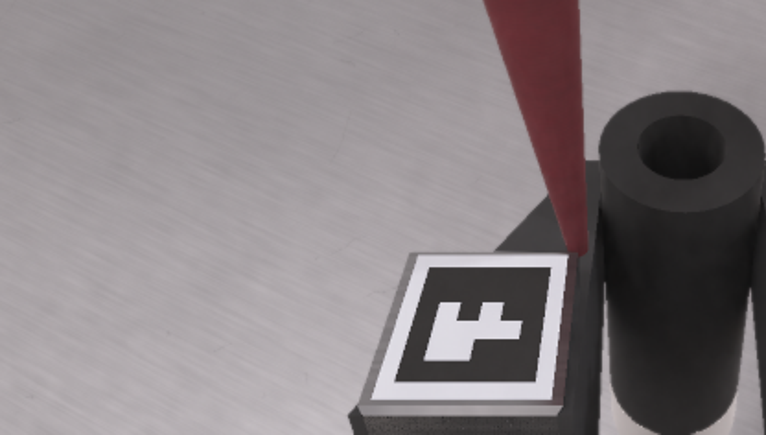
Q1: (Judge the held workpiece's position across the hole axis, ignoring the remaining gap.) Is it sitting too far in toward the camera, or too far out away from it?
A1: Too far in toward the camera

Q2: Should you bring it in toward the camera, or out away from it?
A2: Out away from it

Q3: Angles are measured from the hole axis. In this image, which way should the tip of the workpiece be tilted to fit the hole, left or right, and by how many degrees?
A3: Left, 4 degrees

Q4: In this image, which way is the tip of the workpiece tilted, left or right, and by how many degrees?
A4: Right, 4 degrees

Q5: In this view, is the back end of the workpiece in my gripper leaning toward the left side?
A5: Yes

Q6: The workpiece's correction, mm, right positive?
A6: 12.1 mm
